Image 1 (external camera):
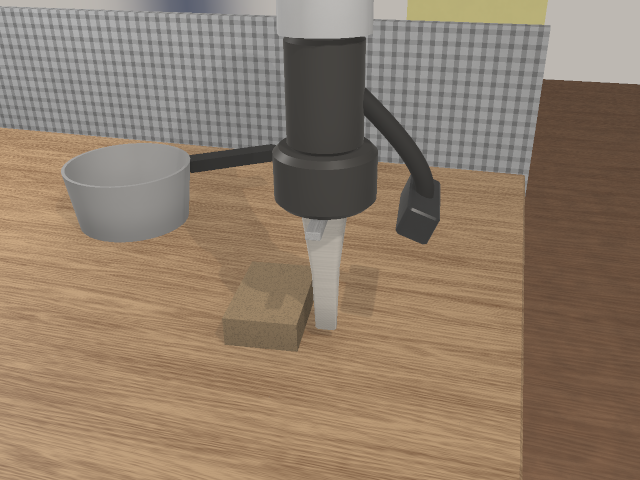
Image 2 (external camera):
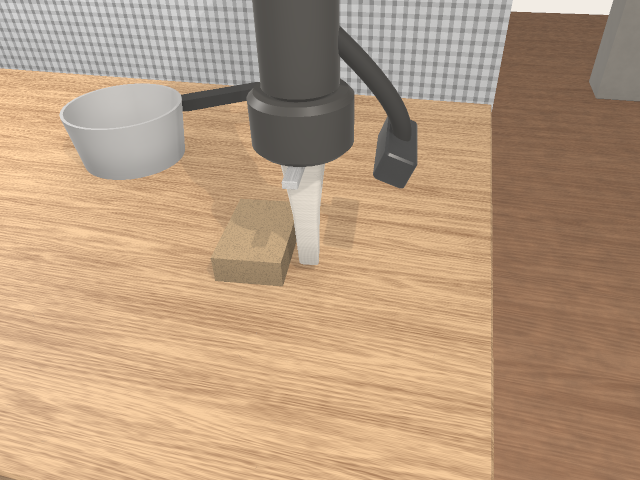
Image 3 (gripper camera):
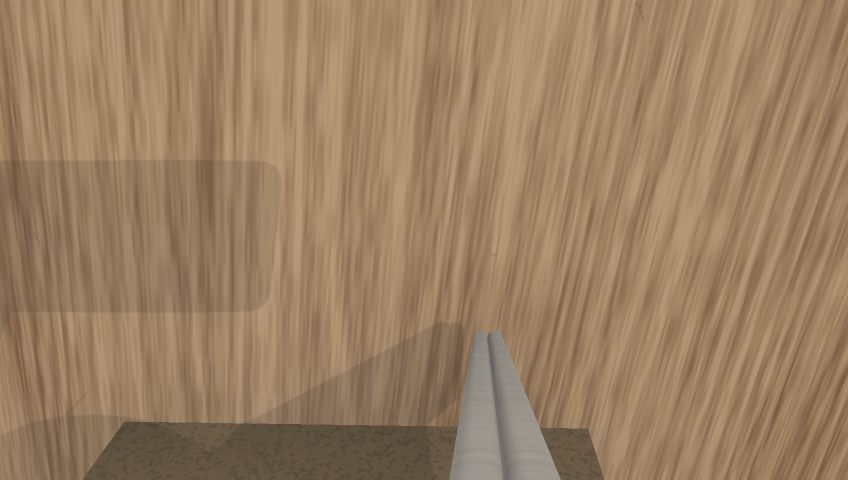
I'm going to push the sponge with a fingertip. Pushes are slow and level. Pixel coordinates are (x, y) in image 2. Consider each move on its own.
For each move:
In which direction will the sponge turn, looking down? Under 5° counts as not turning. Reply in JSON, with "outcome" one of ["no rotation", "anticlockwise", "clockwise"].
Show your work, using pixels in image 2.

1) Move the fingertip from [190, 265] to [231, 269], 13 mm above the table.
Center of mass: [260, 239]
Looking along the push, its line passes 45 mm right of the center of mass.
Pushing on the right turns it counterclockwise.
Answer: {"outcome": "anticlockwise"}

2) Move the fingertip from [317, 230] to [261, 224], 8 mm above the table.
Center of mass: [260, 239]
Looking along the push, its line passes 30 mm right of the center of mass.
Pushing on the right turns it counterclockwise.
Answer: {"outcome": "anticlockwise"}

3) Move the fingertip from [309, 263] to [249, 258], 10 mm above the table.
Center of mass: [260, 239]
Looking along the push, its line passes 25 mm left of the center of mass.
Pushing on the left turns it clockwise.
Answer: {"outcome": "clockwise"}
